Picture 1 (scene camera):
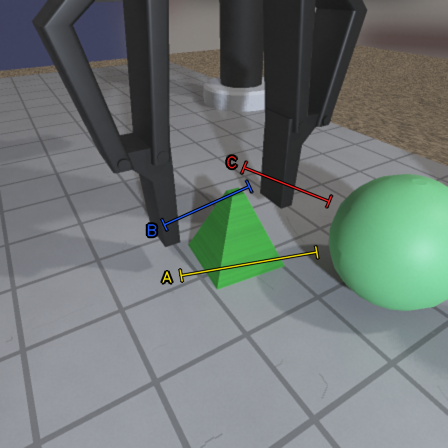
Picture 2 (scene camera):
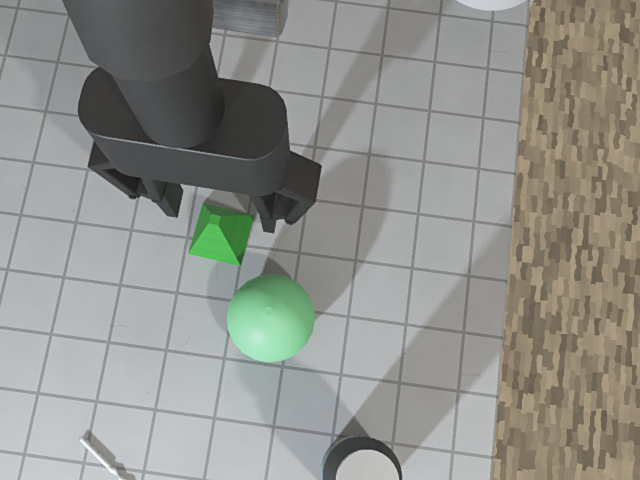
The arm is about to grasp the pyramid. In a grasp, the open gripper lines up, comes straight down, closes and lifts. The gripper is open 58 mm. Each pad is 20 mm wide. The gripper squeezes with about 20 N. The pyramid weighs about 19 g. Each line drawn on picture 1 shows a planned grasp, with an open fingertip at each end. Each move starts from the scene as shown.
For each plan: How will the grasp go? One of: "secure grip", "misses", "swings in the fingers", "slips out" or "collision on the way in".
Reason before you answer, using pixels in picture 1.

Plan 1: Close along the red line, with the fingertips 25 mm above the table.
Open fingertips: (244, 167) and (329, 201)
Way in: clear.
Between the pads: nothing. They close 22 mm to the side of it.
Answer: misses

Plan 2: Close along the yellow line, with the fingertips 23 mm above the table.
Open fingertips: (181, 275) and (316, 252)
Way in: a finger hits the ball at (352, 230).
Answer: collision on the way in
